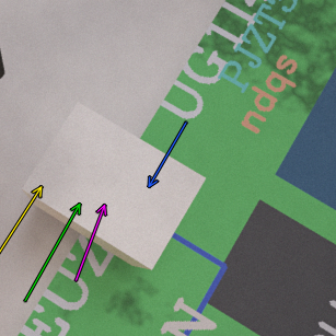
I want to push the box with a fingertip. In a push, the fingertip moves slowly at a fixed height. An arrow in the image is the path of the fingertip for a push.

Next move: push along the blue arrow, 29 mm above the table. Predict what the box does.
It slides, and turns clockwise by about 15° (seen from above).
